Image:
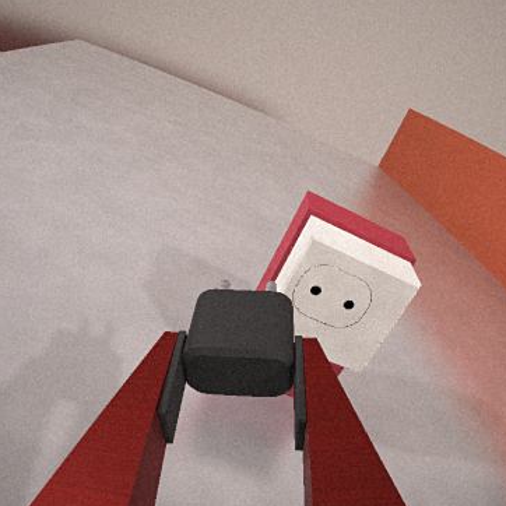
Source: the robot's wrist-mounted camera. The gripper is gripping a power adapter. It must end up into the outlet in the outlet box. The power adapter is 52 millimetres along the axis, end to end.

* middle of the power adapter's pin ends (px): x=248, y=284
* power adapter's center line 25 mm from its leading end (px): x=243, y=323
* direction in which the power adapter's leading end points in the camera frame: [-0.01, -0.45, 0.89]
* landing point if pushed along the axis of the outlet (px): x=256, y=249
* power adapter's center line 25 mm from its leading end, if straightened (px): x=240, y=316
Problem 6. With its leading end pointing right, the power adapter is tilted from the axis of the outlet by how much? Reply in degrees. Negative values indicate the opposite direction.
-2
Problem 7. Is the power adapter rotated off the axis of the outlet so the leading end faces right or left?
left
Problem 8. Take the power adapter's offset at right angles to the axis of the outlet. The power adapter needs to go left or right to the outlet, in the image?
Right
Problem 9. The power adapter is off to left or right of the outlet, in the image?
Left
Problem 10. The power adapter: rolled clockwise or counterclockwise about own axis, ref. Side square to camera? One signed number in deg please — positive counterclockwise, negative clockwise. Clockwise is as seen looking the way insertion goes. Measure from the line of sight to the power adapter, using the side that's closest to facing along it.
6
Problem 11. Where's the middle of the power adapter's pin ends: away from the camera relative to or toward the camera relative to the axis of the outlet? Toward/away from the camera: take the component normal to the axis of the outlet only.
toward
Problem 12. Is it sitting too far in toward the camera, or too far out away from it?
Too far in toward the camera
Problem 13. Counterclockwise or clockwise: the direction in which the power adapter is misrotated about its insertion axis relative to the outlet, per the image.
counterclockwise
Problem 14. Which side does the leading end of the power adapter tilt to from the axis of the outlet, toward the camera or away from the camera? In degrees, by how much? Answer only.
toward, 7°
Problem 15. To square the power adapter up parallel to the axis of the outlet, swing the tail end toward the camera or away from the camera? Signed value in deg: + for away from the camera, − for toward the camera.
-7
